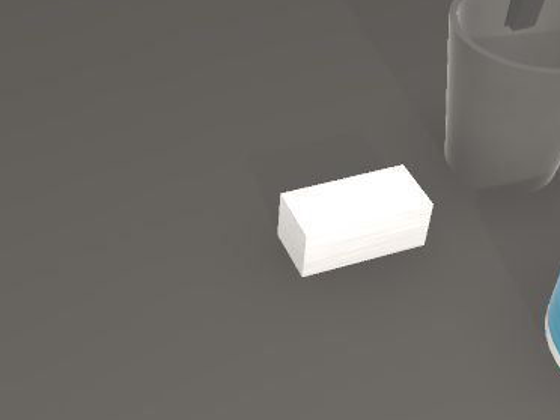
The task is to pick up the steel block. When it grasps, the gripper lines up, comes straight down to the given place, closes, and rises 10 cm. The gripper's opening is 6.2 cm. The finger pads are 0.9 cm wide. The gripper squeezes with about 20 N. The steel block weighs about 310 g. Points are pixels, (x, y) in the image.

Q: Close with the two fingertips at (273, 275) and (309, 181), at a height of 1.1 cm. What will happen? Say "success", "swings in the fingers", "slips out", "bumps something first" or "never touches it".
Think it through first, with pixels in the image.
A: Way in: clear.
The fingers overlap it by 1.4 cm from their tips.
They meet a corner or a slope.
That's too steep for friction to hold.
Answer: slips out
